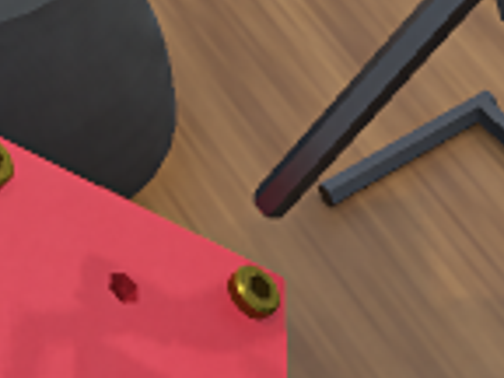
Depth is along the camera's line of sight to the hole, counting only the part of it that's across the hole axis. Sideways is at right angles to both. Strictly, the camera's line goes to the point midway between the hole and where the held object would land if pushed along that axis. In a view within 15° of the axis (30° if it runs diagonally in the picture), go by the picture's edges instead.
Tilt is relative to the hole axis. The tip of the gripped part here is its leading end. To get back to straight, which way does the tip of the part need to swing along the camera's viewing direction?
Toward the camera
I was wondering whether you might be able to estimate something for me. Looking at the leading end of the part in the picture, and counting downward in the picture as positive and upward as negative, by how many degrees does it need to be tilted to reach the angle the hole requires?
-6°
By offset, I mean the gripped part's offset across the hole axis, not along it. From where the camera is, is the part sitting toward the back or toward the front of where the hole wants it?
back
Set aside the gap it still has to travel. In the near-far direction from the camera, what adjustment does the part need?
Move it nearer the camera.
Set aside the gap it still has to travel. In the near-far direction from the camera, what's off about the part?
It's too far from the camera.
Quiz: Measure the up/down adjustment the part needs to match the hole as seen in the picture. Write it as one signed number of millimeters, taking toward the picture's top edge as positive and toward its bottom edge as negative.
+3 mm
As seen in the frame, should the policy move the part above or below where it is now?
Above
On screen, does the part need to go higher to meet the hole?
Yes
